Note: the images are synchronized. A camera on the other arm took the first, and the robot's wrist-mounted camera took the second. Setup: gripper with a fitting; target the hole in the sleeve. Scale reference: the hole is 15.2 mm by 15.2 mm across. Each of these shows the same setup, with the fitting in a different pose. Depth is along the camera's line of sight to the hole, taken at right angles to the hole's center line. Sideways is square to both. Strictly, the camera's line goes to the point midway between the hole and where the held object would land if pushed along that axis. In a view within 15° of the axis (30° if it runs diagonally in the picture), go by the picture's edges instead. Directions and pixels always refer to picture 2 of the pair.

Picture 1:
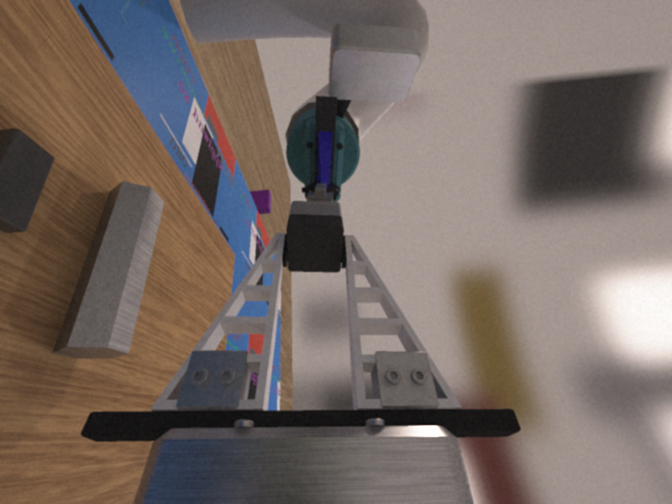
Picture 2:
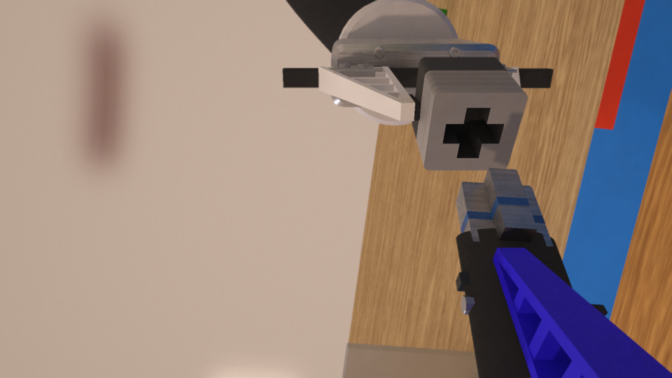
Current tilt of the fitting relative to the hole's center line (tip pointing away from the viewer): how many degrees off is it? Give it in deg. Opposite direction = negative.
-4.5
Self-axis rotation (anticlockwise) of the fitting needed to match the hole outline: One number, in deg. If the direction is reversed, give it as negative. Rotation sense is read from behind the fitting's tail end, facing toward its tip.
1.4
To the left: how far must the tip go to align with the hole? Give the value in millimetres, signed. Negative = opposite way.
-1.8
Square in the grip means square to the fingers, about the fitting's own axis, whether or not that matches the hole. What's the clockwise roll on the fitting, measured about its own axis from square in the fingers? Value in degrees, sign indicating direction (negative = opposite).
1.7
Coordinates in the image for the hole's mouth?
(472, 133)
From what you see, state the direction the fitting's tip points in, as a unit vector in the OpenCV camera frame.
[0.07, -0.70, 0.71]

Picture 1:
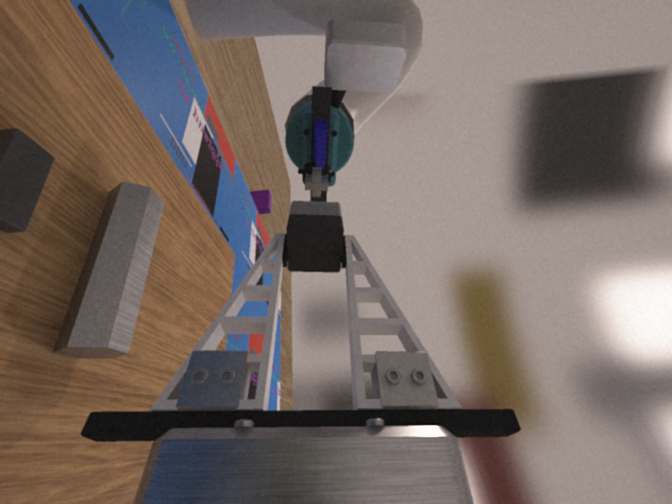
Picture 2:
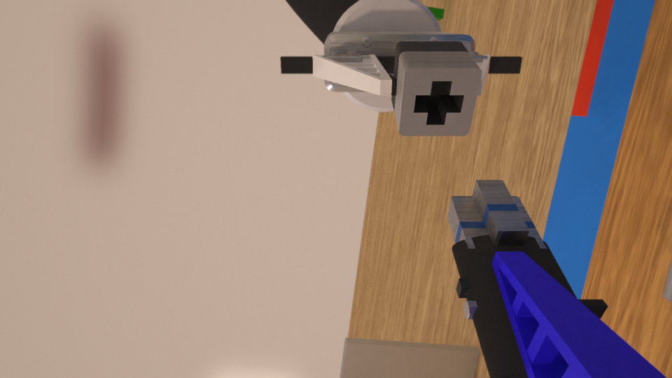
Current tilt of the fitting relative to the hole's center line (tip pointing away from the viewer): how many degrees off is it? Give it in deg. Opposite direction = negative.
0.0
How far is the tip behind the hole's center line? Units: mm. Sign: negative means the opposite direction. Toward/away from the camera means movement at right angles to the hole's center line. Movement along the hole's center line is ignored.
0.0
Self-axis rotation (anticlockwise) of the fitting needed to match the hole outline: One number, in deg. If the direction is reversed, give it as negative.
0.0
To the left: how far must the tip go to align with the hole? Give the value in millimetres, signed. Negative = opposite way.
0.0
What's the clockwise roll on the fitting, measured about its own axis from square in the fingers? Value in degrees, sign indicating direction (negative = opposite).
0.0
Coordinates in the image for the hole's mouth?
(438, 103)
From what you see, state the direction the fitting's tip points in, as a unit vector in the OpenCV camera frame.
[0.00, -0.61, 0.79]

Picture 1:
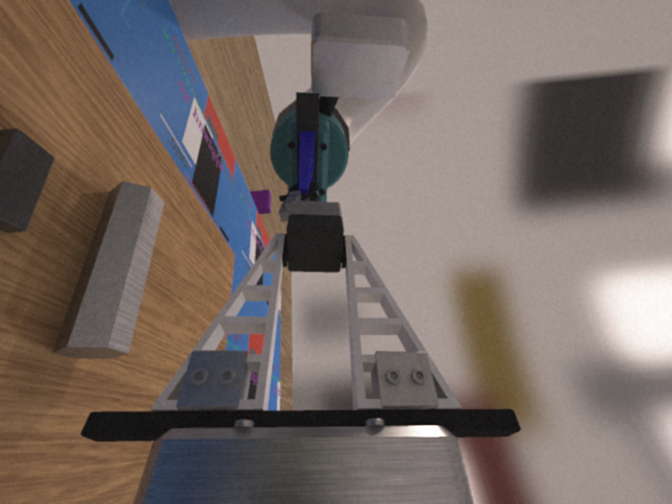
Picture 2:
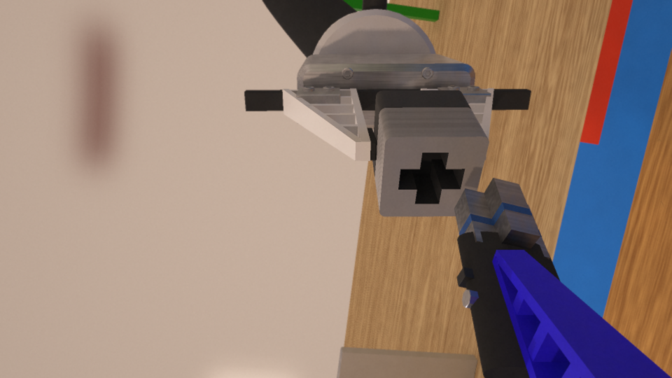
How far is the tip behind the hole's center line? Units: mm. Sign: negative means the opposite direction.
5.5
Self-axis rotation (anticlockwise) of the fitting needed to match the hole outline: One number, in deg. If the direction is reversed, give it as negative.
13.1
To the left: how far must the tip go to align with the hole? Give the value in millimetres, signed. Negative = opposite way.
10.3
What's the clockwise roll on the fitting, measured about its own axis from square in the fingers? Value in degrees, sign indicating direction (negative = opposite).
13.1
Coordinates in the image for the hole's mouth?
(431, 179)
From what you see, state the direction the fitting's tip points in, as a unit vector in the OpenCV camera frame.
[0.08, -0.62, 0.78]

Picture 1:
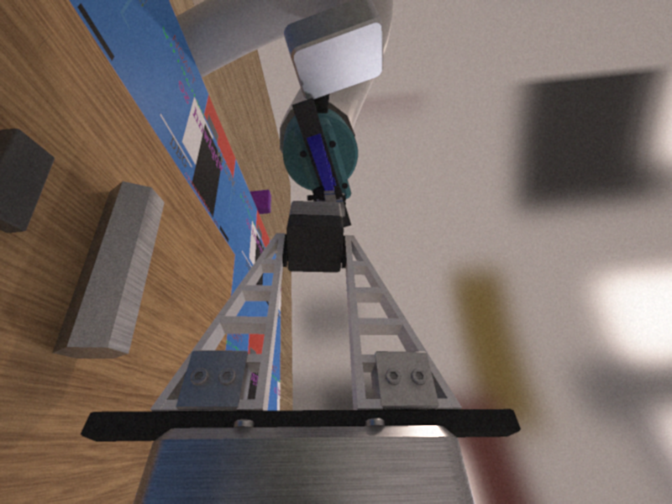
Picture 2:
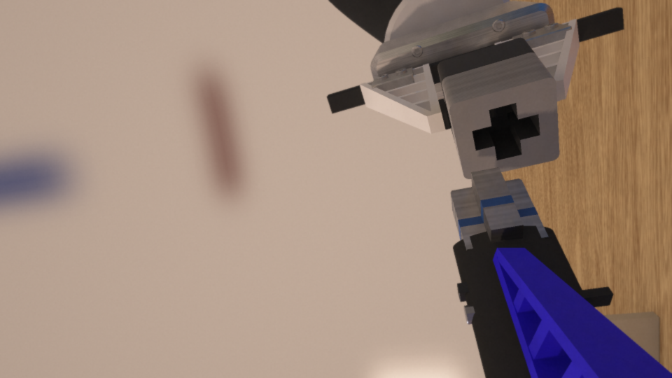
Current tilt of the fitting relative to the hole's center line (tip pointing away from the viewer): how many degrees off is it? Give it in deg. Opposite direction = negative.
-5.2
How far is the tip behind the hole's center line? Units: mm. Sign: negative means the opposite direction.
0.7
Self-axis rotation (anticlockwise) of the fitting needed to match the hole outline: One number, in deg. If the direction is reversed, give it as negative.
5.5
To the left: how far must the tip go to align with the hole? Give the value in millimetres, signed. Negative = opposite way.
-8.9
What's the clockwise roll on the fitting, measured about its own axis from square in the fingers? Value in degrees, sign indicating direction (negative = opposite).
-14.6
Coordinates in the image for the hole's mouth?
(505, 133)
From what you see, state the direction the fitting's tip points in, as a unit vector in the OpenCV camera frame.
[0.00, -0.69, 0.73]
